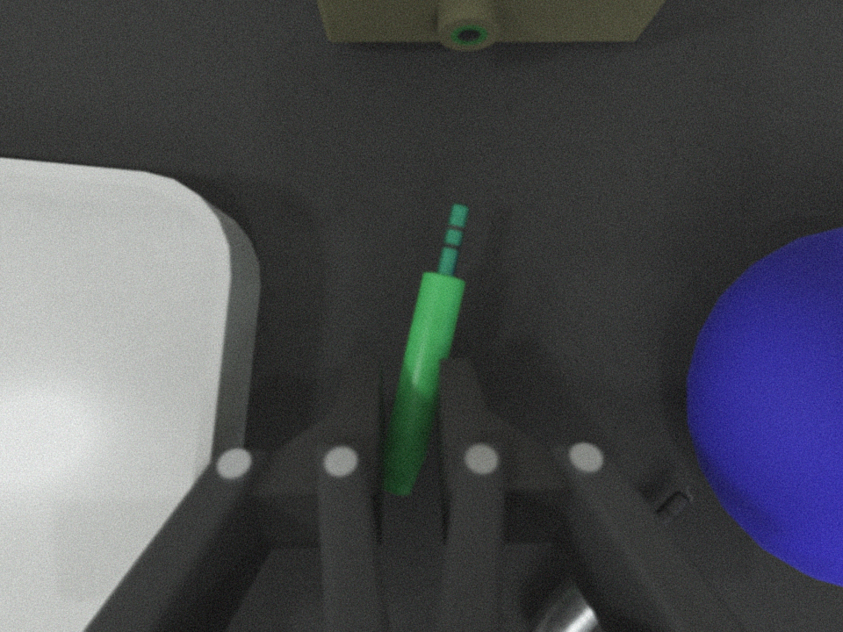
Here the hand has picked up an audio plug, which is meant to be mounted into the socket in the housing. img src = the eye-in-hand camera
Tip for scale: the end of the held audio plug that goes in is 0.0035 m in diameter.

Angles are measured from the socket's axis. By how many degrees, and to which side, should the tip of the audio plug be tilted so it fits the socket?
13.6° to the left
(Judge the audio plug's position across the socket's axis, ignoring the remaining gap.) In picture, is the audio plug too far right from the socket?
No
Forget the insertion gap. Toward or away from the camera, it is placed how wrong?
Too far away from the camera
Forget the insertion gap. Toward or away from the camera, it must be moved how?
Toward the camera
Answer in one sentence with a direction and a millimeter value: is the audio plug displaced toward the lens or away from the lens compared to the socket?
It is displaced 4.3 mm away from the lens.
